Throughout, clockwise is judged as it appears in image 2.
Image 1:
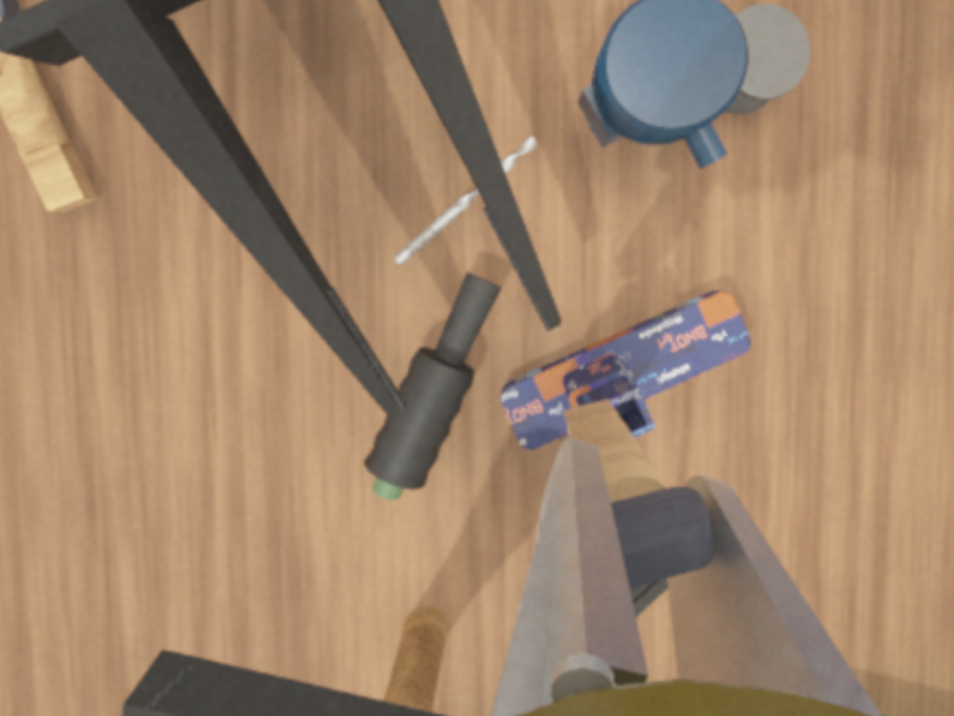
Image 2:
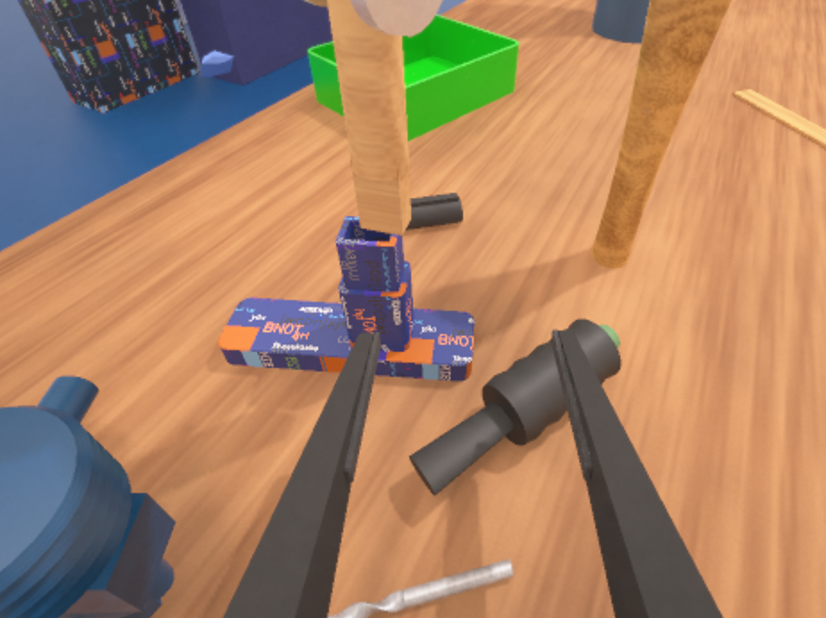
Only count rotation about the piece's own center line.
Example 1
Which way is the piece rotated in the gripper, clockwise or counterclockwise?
Counterclockwise
